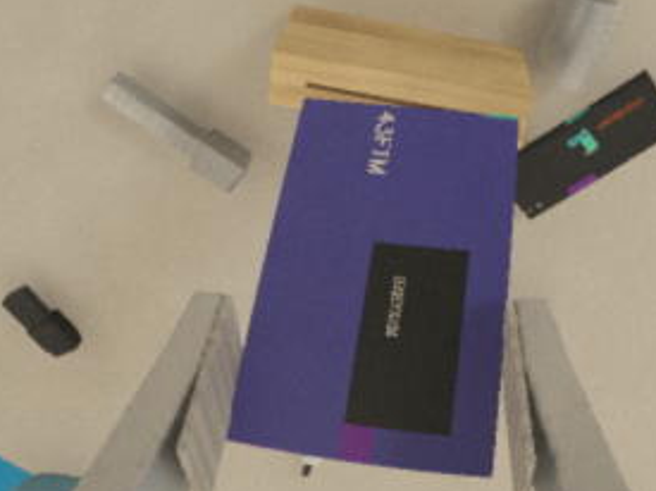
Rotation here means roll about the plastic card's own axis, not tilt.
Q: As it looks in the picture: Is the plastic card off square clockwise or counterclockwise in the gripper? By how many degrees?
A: 2 deg counterclockwise
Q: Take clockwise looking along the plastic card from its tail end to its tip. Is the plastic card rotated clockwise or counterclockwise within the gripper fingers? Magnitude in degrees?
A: 2 deg counterclockwise
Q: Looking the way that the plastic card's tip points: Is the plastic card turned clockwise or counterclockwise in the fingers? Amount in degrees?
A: 2 deg counterclockwise
